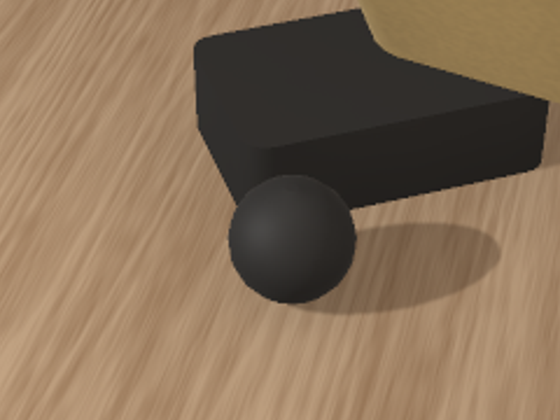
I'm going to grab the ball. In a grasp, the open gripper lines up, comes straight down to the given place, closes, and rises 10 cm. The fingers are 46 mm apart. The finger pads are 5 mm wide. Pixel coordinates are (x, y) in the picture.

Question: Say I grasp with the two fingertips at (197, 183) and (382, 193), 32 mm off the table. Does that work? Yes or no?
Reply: No
